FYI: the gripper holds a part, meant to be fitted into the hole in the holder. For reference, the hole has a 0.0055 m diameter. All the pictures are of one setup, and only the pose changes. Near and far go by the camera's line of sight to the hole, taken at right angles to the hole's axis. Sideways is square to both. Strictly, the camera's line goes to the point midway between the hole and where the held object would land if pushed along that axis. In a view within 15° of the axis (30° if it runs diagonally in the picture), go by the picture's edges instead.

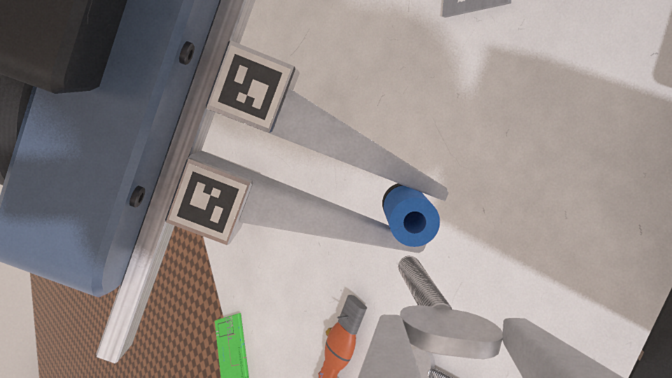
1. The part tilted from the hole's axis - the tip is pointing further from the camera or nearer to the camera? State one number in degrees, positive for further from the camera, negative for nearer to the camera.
-3.7
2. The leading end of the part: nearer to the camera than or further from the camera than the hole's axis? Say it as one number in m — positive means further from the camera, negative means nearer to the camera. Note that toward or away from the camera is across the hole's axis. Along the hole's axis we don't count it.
0.0052
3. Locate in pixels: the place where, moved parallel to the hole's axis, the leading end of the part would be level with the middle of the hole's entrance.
(403, 251)

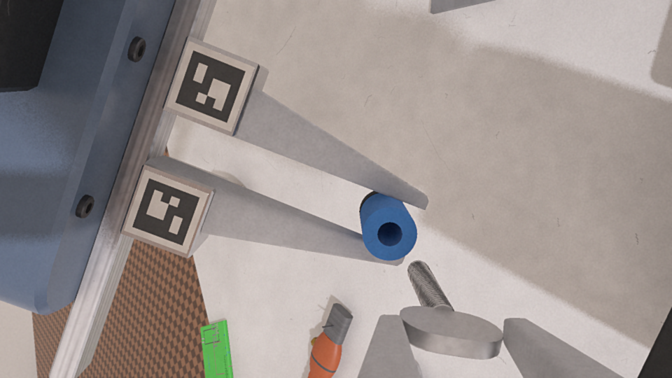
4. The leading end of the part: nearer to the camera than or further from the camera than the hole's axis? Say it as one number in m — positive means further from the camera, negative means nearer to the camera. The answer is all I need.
0.0097
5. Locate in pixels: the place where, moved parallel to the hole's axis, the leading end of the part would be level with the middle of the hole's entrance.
(417, 269)

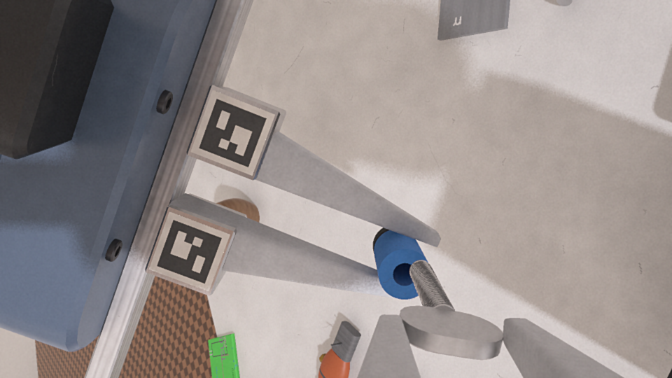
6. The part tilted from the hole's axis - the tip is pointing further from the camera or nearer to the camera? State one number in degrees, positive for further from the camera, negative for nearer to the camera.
0.0
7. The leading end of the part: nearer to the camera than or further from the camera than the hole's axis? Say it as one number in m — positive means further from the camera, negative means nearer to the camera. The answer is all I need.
-0.0011
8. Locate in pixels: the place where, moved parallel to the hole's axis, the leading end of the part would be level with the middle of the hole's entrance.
(417, 264)

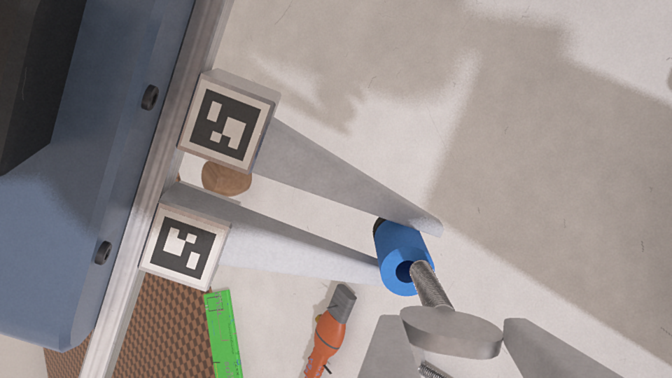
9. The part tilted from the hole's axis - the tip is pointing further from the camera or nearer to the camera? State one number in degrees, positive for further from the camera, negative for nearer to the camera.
7.0
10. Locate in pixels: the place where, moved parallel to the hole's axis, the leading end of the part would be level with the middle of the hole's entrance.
(420, 269)

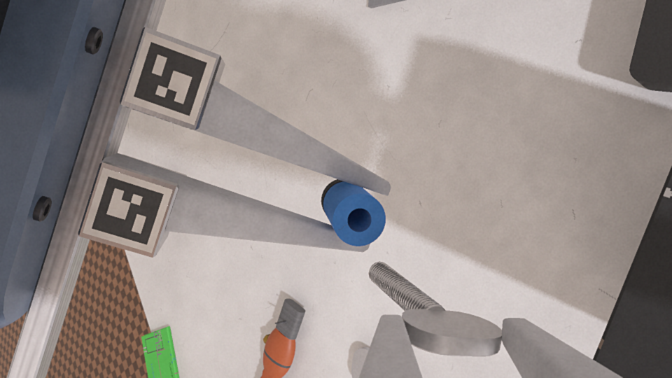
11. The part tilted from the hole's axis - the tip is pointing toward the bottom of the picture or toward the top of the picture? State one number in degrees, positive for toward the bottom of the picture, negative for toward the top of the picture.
0.0
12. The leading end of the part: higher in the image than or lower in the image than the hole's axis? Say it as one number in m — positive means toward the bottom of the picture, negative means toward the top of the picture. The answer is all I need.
0.0104
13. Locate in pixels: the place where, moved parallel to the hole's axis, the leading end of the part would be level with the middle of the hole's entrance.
(373, 264)

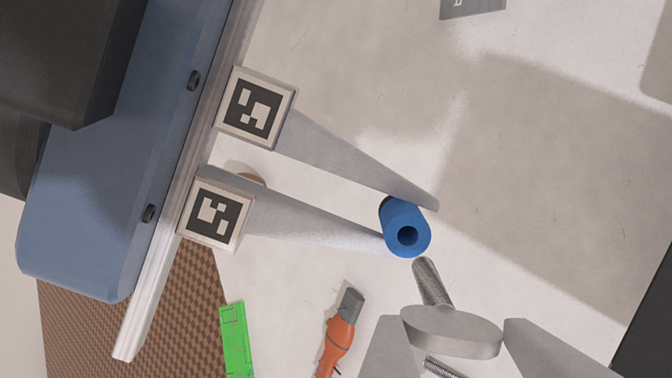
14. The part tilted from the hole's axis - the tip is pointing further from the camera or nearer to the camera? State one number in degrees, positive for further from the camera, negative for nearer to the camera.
1.0
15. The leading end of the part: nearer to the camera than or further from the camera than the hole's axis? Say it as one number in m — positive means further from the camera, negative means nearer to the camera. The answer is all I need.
0.0013
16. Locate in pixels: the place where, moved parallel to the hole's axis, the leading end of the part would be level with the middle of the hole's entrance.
(411, 239)

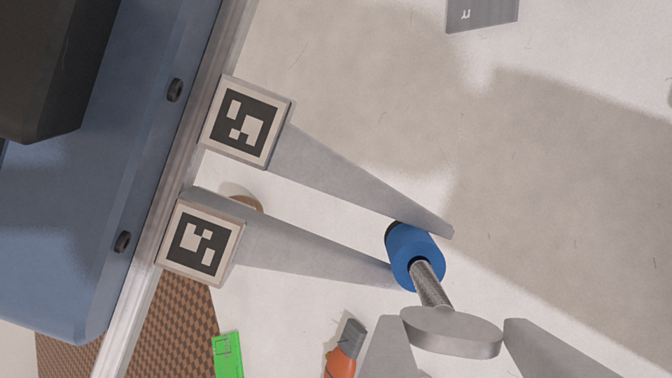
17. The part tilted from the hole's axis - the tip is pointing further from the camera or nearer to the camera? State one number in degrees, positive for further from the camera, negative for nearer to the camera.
0.0
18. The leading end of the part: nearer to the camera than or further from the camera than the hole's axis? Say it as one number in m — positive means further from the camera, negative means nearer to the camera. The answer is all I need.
0.0000
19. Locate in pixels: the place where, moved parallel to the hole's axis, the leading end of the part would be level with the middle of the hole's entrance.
(419, 267)

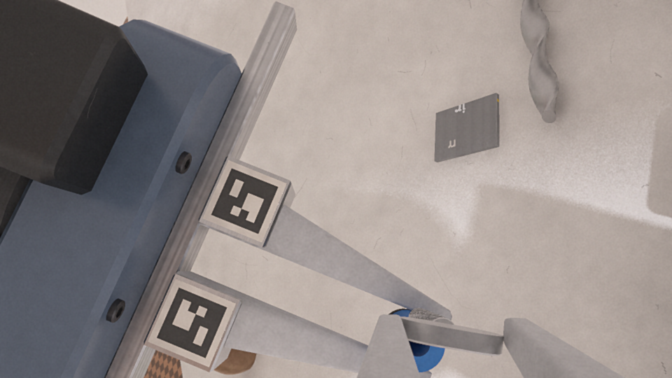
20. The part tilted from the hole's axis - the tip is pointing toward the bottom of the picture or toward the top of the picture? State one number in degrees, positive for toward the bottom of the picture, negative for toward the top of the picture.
-0.1
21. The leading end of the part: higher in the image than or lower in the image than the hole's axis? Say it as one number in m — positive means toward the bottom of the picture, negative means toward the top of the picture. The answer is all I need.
-0.0052
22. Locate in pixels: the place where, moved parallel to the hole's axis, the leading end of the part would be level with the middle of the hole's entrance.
(419, 319)
